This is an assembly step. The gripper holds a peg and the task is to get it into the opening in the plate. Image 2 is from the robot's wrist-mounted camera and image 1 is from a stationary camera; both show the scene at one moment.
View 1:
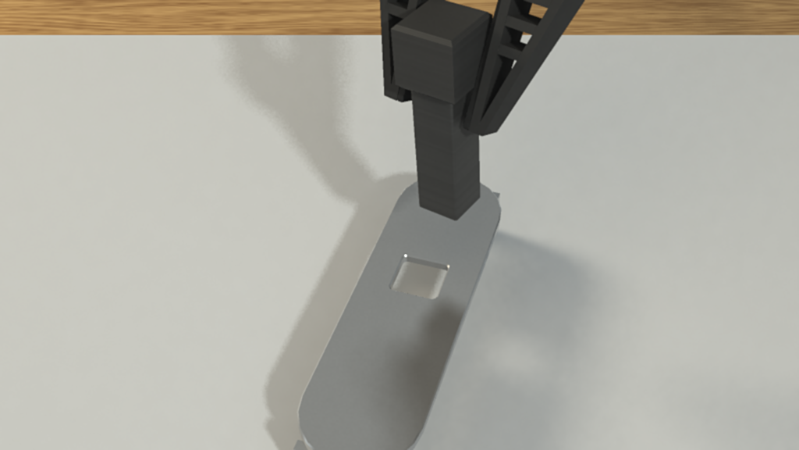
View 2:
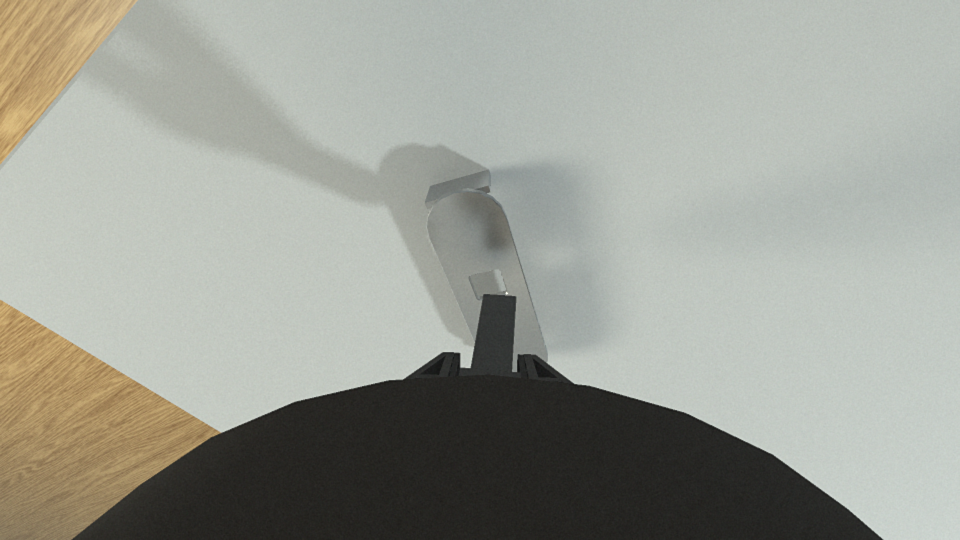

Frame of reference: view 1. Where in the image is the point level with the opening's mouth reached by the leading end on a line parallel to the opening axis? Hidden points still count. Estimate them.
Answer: (448, 264)
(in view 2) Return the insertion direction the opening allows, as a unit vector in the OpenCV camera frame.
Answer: [0.03, -0.58, 0.82]
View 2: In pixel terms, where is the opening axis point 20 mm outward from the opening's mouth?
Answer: (487, 314)
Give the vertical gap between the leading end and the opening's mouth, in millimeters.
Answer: 26.1 mm
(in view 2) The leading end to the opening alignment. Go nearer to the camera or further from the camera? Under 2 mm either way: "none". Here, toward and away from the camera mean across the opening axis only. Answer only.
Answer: further
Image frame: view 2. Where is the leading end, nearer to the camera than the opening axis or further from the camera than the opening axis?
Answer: nearer
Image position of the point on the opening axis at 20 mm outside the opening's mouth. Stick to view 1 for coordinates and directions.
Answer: (418, 228)
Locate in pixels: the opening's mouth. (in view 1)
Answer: (419, 276)
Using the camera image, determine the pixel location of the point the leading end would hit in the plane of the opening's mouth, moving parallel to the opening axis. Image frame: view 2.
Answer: (498, 269)
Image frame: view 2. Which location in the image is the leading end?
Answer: (499, 308)
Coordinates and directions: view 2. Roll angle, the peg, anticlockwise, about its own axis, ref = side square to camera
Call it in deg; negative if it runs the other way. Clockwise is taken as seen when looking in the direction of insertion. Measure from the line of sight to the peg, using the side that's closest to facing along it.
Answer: 3
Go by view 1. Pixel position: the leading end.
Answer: (449, 201)
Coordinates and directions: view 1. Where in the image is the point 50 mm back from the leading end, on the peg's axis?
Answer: (442, 45)
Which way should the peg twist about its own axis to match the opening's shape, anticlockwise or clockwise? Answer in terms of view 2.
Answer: anticlockwise
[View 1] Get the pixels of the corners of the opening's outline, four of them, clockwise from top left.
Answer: (404, 254), (449, 264), (435, 298), (388, 288)
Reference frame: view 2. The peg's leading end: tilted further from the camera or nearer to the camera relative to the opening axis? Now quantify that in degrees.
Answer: further, 2°
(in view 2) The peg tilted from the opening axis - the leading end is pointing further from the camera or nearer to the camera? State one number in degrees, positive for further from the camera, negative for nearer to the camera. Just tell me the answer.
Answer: 2
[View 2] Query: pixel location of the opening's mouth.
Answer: (488, 285)
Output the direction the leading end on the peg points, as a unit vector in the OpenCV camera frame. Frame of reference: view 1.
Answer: [0.07, 0.76, 0.65]
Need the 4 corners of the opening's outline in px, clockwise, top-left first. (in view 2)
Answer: (468, 276), (499, 269), (507, 293), (477, 300)
